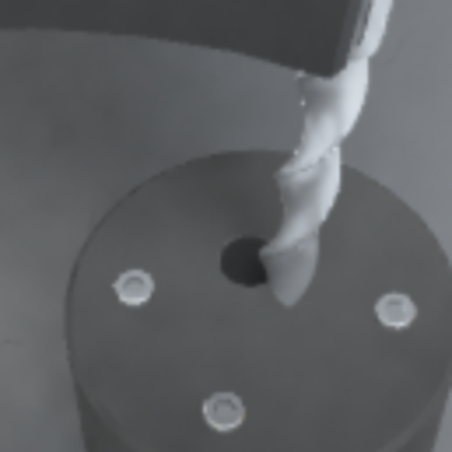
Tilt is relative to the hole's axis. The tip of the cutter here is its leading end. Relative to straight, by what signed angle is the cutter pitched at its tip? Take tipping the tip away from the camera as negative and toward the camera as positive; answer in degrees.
-4°
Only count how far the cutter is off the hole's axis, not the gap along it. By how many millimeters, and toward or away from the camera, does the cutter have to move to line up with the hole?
4 mm away from the camera.
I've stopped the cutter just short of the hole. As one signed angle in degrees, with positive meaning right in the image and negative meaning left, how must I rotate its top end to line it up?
-5°
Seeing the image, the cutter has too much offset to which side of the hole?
The right
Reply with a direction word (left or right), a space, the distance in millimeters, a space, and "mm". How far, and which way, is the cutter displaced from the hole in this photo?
right 4 mm
